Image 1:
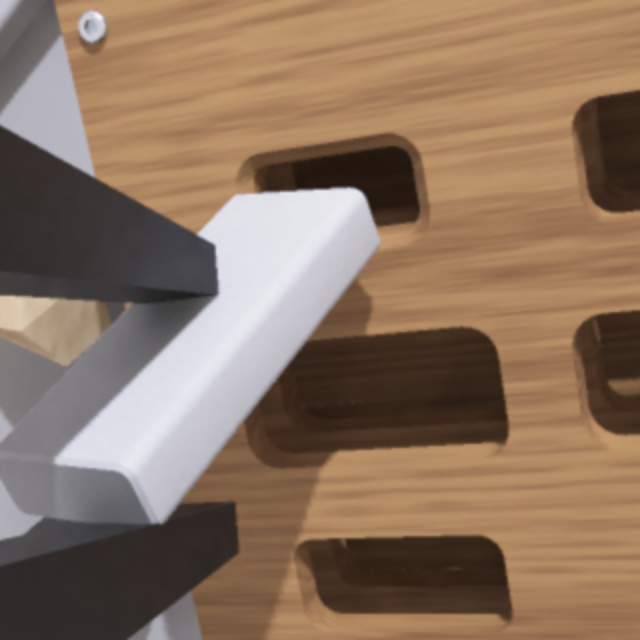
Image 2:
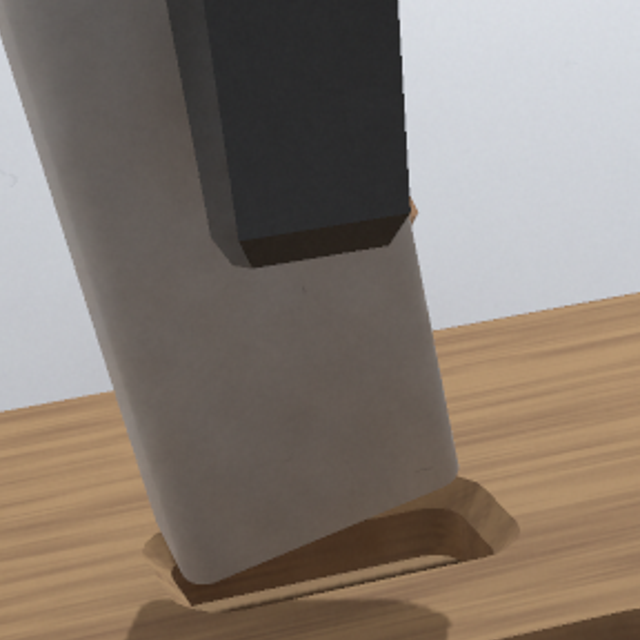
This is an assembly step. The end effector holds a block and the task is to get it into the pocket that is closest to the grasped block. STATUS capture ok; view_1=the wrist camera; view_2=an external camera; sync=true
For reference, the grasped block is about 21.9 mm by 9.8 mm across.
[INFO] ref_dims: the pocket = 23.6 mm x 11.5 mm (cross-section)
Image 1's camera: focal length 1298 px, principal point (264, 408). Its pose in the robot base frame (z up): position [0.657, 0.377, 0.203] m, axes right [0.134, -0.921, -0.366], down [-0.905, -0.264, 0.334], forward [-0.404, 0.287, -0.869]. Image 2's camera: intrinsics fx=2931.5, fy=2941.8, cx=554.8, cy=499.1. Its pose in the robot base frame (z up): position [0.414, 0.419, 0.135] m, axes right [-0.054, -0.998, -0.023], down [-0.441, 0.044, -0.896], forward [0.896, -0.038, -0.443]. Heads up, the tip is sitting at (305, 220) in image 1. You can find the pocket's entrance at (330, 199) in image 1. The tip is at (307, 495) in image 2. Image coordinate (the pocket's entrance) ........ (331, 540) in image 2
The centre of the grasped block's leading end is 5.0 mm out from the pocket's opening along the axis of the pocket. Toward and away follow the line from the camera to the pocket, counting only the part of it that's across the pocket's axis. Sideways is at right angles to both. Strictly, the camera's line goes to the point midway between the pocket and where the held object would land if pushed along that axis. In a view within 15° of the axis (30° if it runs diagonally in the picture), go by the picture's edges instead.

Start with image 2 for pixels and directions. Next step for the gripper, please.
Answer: Swing the block's tail end 7 degrees right and 22 degrees away from the camera, pivoting on its tip. Move the block 2 mm right and 2 mm away from the camera. Then slide it straight in.
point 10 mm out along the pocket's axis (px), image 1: (305, 214)
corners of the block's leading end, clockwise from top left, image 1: (233, 196), (361, 189), (380, 245), (254, 249)
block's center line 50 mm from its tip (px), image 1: (98, 460)
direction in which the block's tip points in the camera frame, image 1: [0.48, -0.62, 0.61]
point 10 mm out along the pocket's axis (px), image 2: (324, 419)
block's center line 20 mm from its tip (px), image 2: (258, 306)
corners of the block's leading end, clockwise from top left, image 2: (158, 510), (412, 405), (457, 480), (197, 588)
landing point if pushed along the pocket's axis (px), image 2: (311, 555)
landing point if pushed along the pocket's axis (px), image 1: (317, 213)
